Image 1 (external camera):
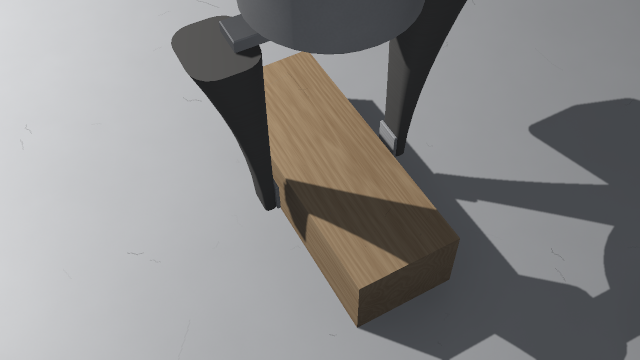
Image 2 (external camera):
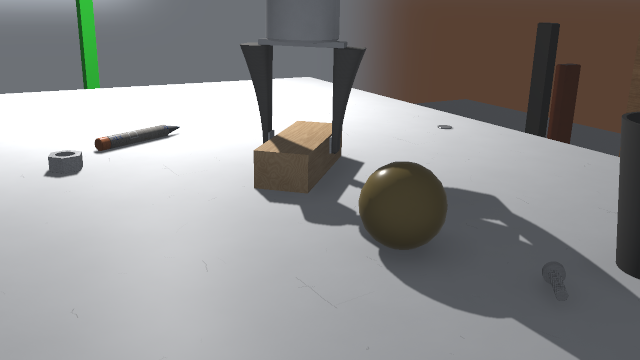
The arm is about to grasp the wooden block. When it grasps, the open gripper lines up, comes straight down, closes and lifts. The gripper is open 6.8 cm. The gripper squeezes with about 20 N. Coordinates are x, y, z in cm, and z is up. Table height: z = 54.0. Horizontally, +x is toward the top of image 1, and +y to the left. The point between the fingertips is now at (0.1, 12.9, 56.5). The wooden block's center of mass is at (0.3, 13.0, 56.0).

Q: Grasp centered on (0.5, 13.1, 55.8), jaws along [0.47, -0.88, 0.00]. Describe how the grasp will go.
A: It's held firmly, and lifts cleanly.
